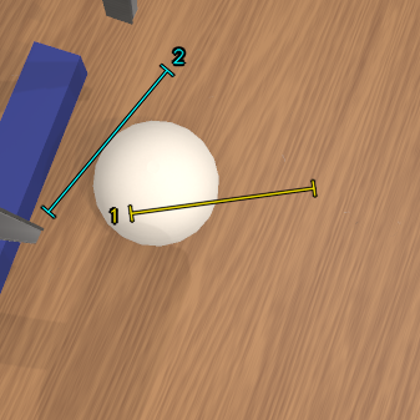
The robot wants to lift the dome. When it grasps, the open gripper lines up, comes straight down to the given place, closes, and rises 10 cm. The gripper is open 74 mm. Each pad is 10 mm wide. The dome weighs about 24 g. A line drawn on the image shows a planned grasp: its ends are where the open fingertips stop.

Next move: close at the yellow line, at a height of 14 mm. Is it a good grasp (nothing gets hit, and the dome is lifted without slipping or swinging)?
No
